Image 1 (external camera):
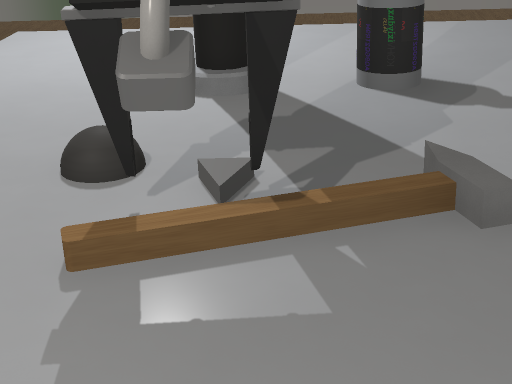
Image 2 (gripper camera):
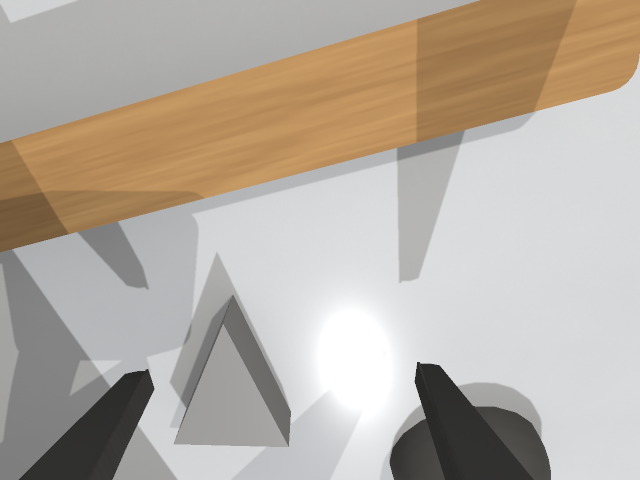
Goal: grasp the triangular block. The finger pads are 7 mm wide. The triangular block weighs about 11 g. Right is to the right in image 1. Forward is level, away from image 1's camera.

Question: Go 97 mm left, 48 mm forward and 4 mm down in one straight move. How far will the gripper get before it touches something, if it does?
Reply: About 96 mm
